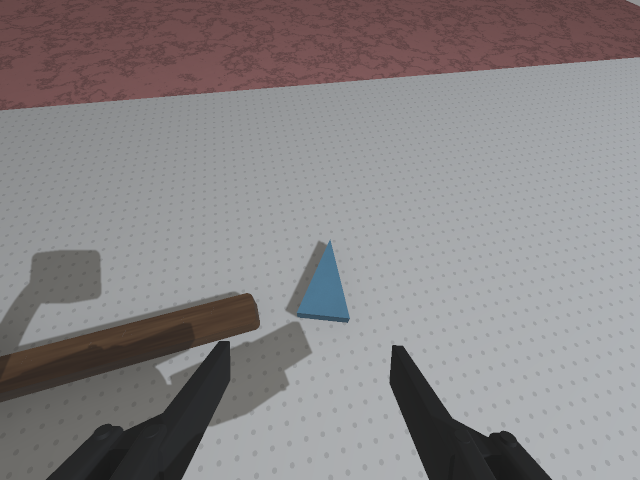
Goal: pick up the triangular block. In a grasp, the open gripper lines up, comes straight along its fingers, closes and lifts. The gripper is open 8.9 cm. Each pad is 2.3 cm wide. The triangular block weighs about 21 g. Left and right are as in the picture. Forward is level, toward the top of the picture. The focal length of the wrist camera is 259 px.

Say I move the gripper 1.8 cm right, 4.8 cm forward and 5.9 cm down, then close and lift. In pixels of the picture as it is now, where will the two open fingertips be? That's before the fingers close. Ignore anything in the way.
(280, 308) and (385, 311)

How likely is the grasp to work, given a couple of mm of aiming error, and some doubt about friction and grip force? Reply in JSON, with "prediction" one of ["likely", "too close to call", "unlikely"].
{"prediction": "likely"}

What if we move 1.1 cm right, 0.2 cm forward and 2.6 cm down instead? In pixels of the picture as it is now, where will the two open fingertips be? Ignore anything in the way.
(258, 363) and (395, 366)

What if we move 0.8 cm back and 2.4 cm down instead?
(237, 381) and (382, 384)
